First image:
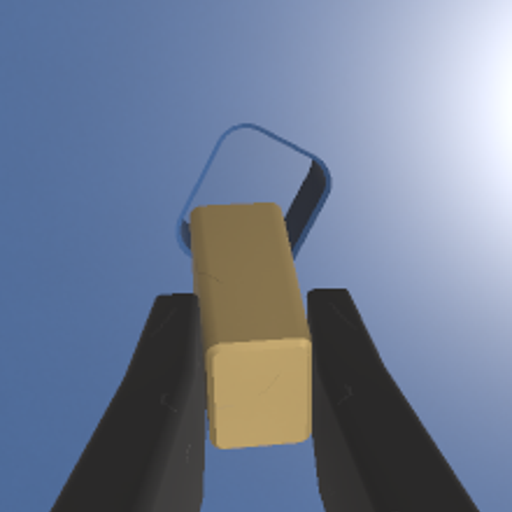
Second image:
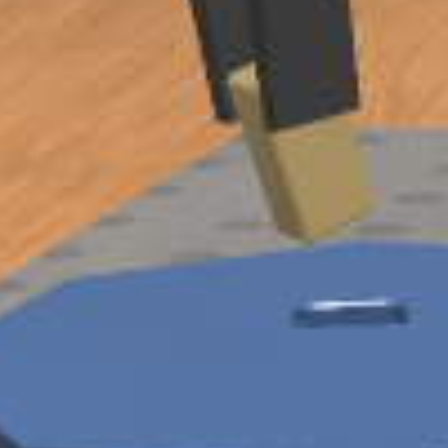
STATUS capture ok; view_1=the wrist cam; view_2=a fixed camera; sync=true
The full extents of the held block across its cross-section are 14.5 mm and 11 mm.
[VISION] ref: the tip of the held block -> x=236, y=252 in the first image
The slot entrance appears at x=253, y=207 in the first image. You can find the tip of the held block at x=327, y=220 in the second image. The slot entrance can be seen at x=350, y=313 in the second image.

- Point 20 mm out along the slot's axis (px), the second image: x=347, y=192
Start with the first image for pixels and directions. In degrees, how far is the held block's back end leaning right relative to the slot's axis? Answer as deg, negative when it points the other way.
1
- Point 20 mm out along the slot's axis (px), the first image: x=266, y=246
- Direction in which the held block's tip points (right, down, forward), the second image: [0.31, 0.78, 0.54]
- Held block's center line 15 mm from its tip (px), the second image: x=300, y=137
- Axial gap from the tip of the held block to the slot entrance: 15 mm
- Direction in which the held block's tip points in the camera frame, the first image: [-0.19, -0.63, 0.76]
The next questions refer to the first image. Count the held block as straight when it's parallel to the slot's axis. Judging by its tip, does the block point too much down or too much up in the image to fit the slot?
up
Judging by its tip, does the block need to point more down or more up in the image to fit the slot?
down
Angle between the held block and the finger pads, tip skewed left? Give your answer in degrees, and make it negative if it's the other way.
4
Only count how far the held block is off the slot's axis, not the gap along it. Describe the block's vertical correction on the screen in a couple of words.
Move it up
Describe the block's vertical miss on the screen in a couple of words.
Too far down
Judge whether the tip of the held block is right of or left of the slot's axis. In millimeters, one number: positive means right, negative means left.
-3
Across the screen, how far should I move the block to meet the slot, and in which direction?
3 mm to the right
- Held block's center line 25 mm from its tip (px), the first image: x=258, y=381
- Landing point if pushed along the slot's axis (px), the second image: x=330, y=311
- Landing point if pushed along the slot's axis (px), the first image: x=229, y=222
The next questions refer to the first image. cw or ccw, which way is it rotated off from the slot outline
ccw
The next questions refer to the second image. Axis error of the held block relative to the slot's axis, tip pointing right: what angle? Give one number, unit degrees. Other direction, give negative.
15
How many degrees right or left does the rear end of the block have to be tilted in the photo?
15° right.
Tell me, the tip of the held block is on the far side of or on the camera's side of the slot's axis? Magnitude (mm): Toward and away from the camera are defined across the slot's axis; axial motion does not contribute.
Far side, 2 mm
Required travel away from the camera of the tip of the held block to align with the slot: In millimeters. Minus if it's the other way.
-2
